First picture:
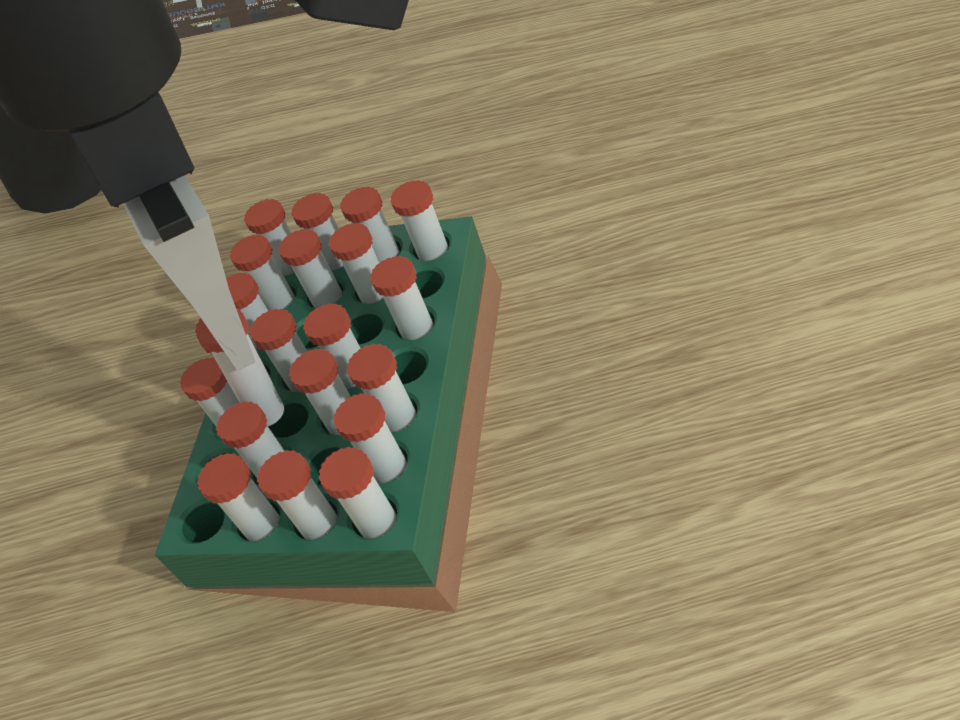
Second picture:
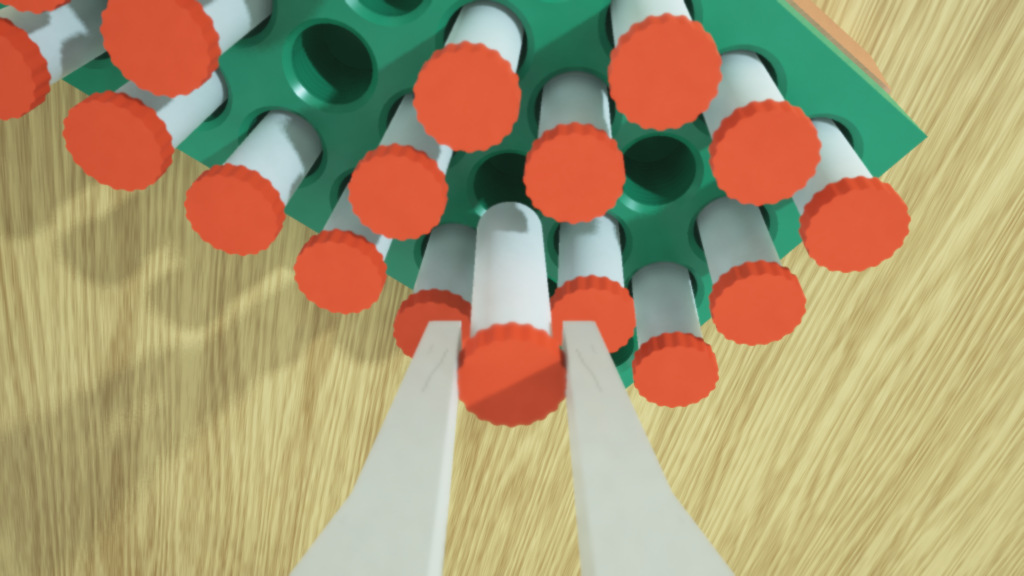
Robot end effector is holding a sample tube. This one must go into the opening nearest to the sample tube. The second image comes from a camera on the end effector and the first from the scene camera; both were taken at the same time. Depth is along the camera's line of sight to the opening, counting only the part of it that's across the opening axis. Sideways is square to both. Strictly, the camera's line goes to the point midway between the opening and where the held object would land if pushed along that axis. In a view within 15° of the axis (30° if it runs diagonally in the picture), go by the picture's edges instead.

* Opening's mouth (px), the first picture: [286, 418]
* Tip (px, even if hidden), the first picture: [266, 413]
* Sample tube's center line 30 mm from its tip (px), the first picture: [246, 375]
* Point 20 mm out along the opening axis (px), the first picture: [270, 393]
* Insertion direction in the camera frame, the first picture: [0.25, 0.64, 0.73]
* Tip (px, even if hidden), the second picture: [509, 229]
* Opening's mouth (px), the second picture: [510, 190]
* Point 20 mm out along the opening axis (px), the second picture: [504, 227]
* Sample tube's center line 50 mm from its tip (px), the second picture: [511, 335]
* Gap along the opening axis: 10.5 mm
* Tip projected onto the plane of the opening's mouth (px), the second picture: [512, 210]
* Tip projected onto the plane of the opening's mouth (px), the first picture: [275, 425]
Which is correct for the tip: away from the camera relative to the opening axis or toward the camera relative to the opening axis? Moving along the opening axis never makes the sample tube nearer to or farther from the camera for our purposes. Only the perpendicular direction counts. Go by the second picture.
Away
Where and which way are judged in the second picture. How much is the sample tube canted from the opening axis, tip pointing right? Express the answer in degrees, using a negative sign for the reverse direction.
-4.2
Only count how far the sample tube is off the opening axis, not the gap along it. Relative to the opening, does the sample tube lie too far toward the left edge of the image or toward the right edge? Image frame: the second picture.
It lies too far toward the right edge.
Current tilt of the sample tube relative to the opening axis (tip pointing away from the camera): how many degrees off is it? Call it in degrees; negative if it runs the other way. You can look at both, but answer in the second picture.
5.1
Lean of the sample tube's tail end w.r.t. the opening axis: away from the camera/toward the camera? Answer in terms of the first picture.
Toward
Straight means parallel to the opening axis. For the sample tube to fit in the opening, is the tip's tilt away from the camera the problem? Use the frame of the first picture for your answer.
Yes
